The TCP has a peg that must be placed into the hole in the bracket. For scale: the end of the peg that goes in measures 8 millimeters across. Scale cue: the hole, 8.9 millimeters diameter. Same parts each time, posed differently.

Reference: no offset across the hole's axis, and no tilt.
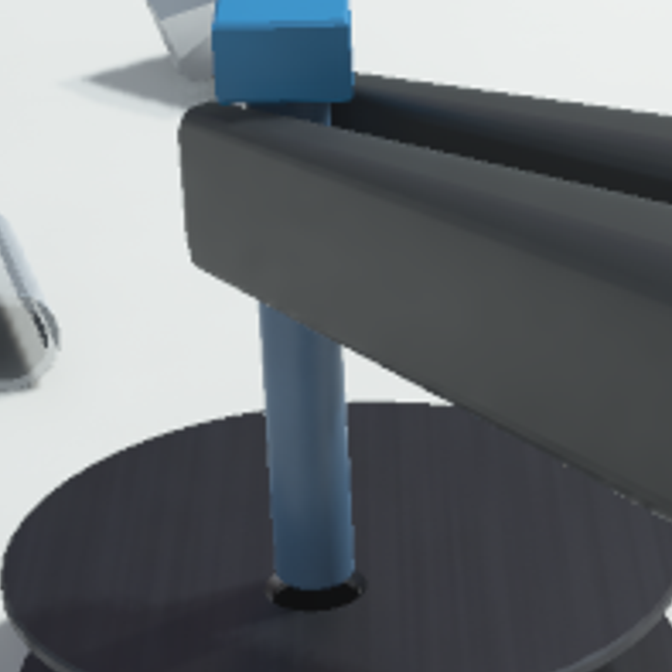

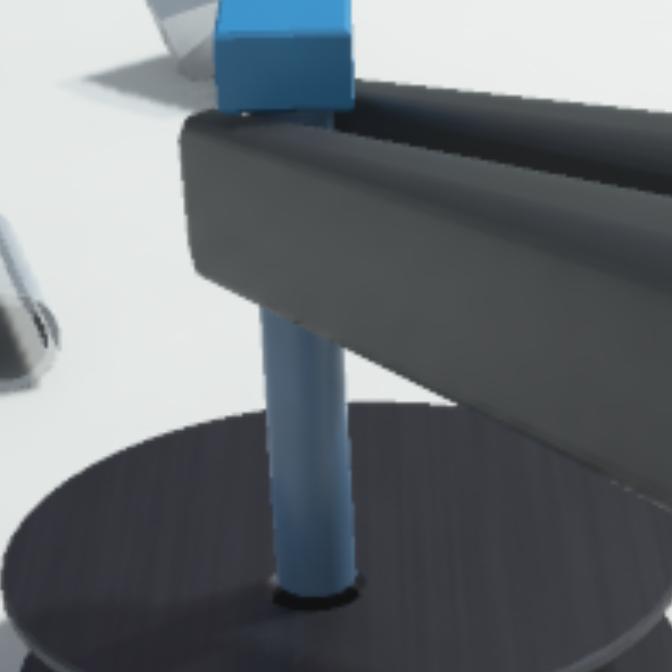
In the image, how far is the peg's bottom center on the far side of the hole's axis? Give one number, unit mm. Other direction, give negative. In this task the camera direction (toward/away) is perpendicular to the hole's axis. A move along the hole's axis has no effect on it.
0

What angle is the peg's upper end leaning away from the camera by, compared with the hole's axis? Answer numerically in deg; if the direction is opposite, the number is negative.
0.0

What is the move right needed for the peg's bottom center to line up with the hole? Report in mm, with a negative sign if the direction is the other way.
0

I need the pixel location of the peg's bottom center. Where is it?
[316, 581]

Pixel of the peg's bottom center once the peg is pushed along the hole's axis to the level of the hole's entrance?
[317, 587]

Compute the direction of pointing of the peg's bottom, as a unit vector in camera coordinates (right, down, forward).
[0.01, 0.90, 0.44]

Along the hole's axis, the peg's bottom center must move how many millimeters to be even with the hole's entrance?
1 mm

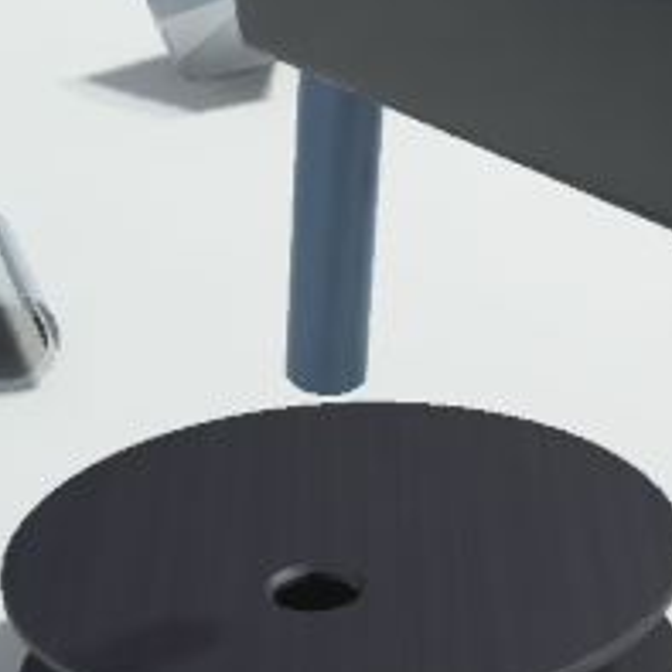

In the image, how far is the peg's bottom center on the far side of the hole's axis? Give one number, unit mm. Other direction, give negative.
-2

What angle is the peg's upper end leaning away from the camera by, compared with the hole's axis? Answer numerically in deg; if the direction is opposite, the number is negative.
-5.4

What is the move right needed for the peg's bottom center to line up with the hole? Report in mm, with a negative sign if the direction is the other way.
-2

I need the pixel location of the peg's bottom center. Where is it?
[325, 378]

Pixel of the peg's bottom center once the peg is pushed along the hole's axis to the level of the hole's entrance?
[337, 595]

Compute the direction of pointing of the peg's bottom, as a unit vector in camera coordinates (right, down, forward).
[-0.10, 0.85, 0.51]

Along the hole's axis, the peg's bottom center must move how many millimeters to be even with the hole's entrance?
24 mm

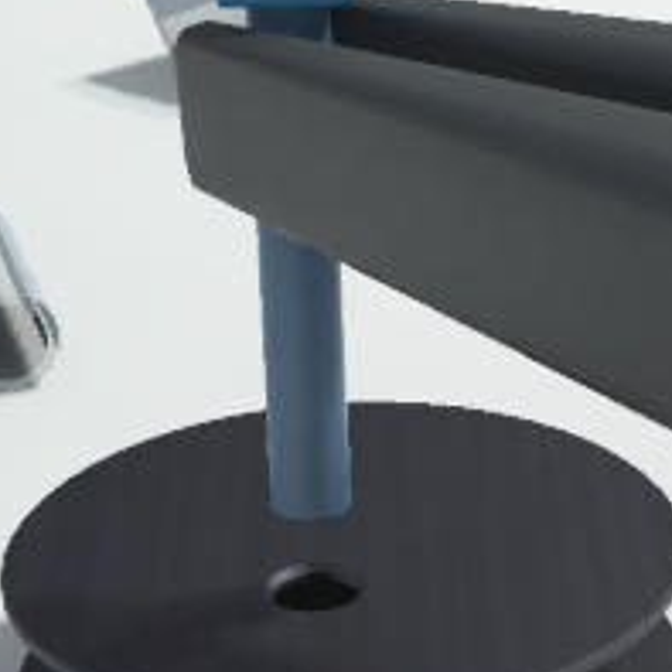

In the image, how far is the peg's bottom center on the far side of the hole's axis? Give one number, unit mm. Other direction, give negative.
0

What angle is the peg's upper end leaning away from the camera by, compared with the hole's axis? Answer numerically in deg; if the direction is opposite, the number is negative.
+4.4

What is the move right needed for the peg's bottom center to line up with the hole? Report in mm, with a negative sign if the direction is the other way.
0

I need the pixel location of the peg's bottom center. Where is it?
[311, 508]

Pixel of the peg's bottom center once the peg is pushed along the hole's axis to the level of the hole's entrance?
[316, 587]

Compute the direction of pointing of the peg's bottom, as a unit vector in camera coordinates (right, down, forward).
[0.00, 0.93, 0.37]

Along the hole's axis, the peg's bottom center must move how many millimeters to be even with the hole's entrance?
9 mm

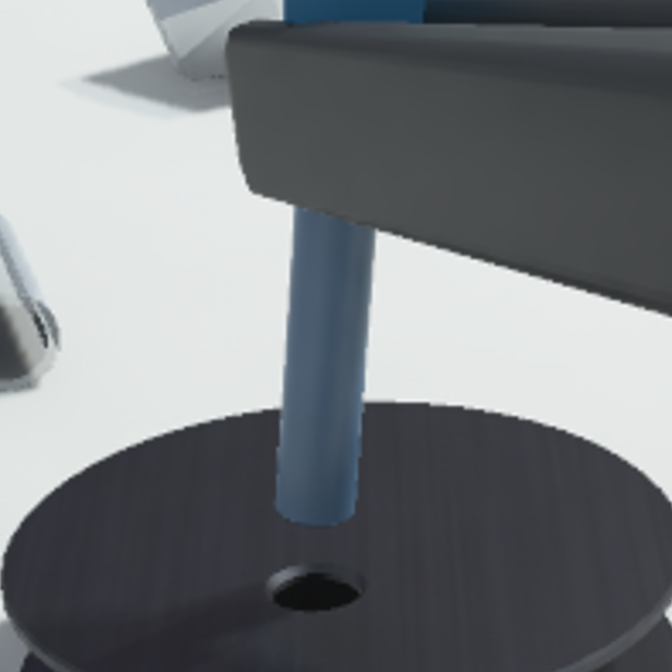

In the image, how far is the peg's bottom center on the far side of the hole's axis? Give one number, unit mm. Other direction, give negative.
0

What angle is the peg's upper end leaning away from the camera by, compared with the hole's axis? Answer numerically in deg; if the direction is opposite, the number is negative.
-1.0

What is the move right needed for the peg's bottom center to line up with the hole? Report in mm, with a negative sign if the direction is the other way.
0

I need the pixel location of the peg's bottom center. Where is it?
[314, 511]

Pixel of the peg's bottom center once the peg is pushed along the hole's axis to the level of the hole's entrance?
[319, 587]

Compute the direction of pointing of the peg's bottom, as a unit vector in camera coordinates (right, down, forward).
[-0.11, 0.89, 0.44]

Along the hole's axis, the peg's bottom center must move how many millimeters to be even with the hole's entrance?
9 mm

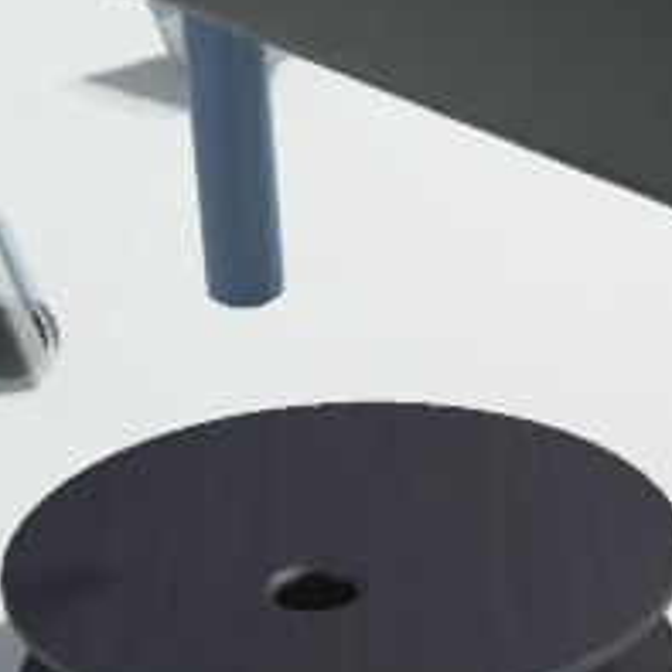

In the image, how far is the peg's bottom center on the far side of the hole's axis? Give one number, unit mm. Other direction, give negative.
+12

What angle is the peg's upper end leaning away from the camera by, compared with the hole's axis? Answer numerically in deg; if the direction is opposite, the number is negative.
-9.2

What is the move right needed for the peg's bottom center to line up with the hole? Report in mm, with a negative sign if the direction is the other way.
+5

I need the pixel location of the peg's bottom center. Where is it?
[246, 291]

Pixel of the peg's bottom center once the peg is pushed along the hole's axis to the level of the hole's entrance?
[263, 535]

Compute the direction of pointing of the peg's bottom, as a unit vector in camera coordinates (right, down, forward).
[0.00, 0.81, 0.58]

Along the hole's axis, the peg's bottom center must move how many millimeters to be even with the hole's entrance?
28 mm

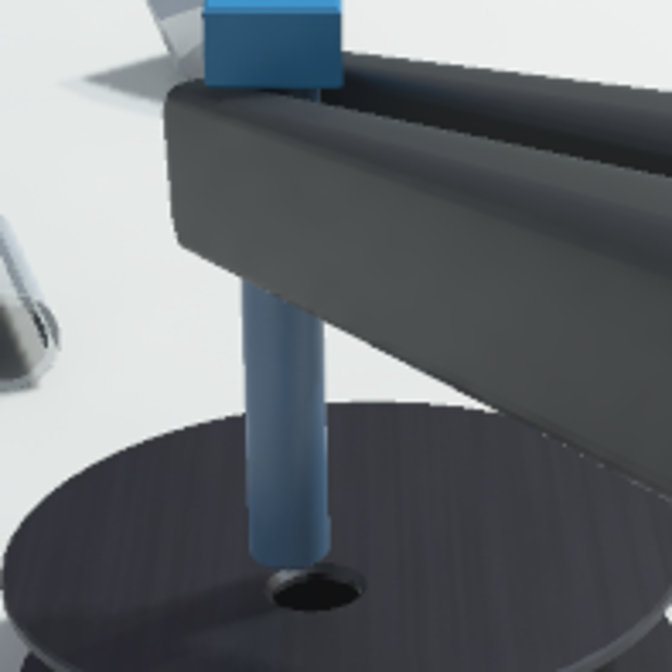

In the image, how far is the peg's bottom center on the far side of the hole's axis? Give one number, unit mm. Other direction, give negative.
+1

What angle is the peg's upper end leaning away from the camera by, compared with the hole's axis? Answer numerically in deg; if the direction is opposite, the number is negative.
-2.6

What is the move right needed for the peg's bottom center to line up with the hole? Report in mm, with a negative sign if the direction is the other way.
+2

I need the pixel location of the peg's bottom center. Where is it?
[289, 553]

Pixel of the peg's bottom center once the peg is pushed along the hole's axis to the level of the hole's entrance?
[291, 585]

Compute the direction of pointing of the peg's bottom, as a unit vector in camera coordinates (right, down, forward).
[-0.03, 0.88, 0.48]

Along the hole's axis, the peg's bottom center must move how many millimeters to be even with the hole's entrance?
4 mm

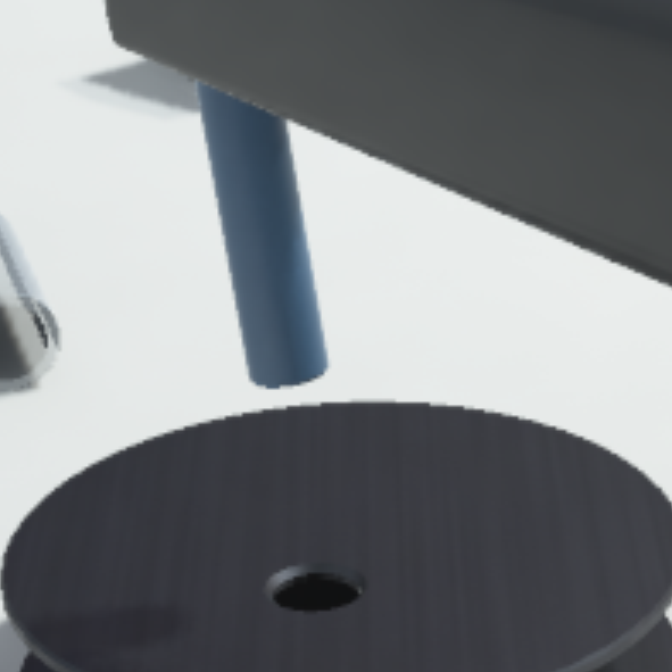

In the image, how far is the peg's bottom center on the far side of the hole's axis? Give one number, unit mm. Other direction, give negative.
0

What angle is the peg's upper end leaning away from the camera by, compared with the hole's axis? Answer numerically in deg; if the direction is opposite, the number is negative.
+8.0

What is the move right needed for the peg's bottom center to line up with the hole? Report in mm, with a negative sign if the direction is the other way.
+1

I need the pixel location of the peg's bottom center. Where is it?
[290, 377]

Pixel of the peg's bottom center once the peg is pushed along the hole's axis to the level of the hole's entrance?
[302, 586]

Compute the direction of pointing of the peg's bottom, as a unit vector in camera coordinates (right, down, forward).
[0.13, 0.94, 0.33]

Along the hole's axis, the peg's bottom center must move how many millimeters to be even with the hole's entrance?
23 mm
